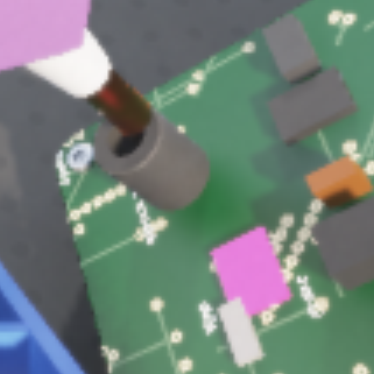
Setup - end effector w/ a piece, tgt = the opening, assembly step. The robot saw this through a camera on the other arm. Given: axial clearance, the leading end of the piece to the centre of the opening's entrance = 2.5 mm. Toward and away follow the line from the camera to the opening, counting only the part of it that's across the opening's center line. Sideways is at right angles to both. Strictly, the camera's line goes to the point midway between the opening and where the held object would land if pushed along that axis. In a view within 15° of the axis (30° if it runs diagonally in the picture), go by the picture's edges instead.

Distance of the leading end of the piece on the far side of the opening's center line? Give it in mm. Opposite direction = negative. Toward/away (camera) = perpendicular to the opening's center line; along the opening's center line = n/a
-1.2

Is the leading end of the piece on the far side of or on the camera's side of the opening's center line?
camera's side

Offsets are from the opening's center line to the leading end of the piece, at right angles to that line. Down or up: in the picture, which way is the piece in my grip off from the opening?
up

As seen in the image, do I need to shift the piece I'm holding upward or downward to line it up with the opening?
downward

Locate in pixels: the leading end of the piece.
(134,117)

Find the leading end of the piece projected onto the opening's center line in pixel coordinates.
(116,129)

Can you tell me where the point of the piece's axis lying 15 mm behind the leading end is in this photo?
(79,66)

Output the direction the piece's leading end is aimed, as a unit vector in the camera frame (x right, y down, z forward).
[0.60, 0.43, 0.68]

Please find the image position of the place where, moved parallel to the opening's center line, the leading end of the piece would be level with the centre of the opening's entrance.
(144,124)

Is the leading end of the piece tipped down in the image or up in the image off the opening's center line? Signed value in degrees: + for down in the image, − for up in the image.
1.9

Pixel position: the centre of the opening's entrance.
(125,136)

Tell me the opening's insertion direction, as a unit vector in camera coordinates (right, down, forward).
[0.62, 0.41, 0.67]
